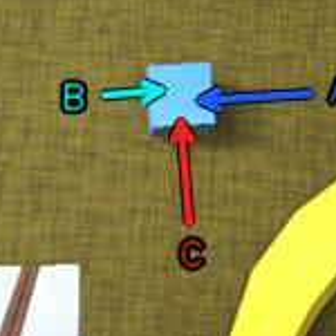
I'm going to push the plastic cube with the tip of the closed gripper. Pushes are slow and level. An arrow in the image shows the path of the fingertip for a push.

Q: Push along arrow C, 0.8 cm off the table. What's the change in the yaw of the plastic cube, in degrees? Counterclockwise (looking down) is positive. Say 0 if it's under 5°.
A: 0
